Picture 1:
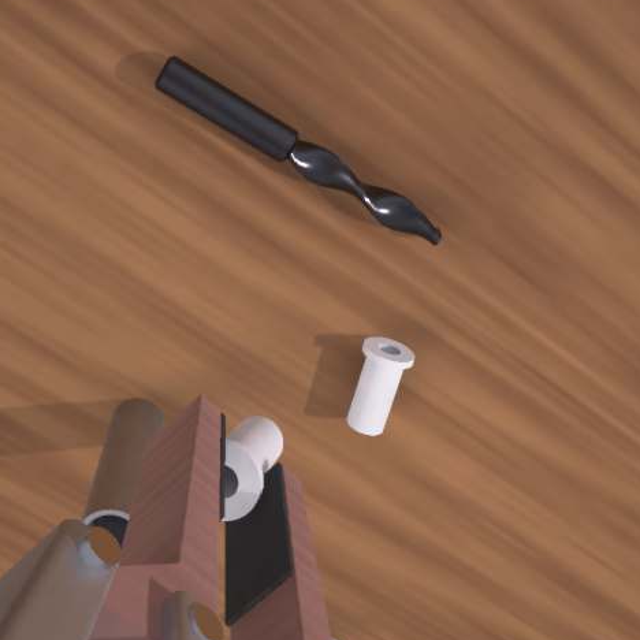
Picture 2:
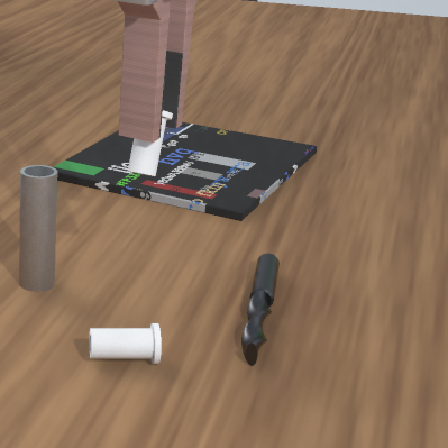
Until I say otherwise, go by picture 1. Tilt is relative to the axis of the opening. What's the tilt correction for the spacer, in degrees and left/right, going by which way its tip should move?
19° left
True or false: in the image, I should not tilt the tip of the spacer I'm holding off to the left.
False
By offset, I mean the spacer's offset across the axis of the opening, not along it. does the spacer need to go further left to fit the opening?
yes
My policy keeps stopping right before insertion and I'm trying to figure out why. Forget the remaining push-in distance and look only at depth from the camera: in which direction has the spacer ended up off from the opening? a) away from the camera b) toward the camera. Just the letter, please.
b
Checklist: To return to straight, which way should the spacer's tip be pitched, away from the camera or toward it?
The tip should be pitched 14° toward the camera.
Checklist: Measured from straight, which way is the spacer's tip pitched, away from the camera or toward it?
The tip is pitched 14° away from the camera.
